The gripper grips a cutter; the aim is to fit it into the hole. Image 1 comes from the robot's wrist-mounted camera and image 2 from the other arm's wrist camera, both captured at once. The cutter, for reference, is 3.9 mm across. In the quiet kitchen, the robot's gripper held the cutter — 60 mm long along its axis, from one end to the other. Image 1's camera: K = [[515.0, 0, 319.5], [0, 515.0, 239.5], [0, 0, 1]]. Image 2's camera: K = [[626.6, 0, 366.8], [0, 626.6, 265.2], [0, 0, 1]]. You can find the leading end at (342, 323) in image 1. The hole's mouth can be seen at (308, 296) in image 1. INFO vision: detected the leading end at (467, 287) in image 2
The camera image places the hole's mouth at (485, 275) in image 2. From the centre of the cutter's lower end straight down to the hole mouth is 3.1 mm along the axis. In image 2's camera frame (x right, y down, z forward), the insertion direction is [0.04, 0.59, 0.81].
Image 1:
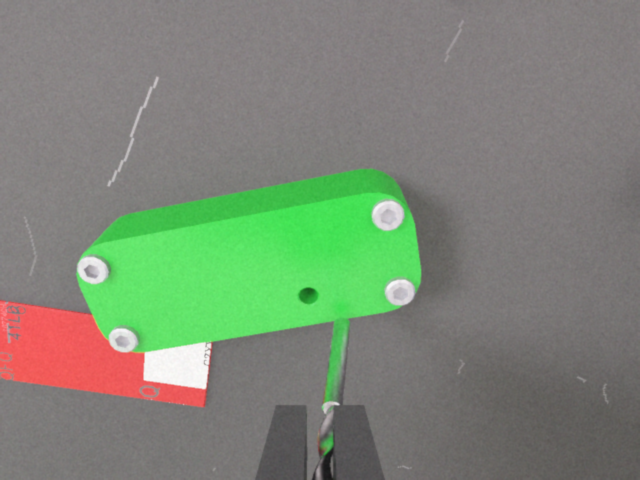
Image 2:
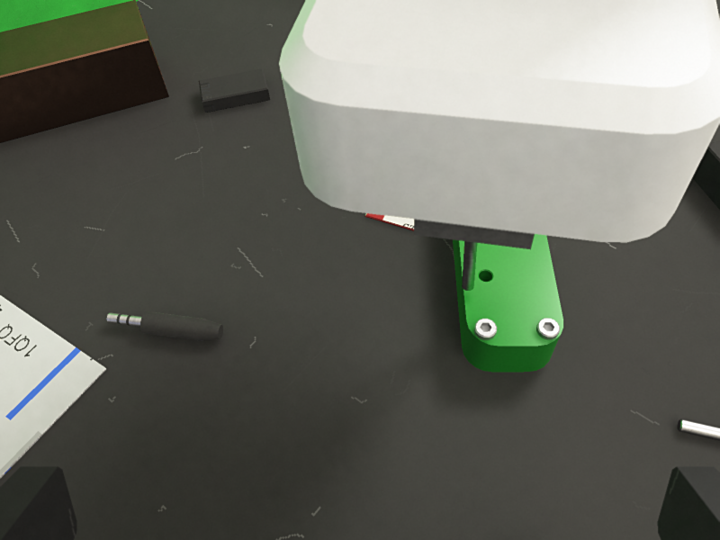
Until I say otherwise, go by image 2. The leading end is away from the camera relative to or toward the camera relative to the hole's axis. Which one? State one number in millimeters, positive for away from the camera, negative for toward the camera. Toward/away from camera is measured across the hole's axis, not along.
-8.0
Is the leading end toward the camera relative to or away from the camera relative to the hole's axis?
toward
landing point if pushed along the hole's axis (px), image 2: (467, 292)
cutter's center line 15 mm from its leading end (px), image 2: (470, 254)
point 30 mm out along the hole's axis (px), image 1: (305, 382)
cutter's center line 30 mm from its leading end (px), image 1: (330, 424)
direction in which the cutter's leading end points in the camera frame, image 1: [0.11, -0.47, 0.88]
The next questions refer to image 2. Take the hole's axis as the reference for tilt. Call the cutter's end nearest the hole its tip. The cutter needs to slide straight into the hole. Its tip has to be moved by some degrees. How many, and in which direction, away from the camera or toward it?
6 degrees, away from the camera.
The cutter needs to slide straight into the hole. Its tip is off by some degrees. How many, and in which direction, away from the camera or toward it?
6 degrees, toward the camera.
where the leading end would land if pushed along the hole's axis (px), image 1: (341, 315)
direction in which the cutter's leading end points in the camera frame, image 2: [0.07, 0.68, 0.73]
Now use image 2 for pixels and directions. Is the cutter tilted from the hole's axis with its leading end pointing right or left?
right
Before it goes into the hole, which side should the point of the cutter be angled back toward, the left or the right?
It should be angled back toward the left.
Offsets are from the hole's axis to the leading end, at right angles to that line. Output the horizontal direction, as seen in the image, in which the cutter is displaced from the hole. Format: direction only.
left
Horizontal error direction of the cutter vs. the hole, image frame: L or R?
L
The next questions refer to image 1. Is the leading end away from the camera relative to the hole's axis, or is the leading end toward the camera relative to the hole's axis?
away
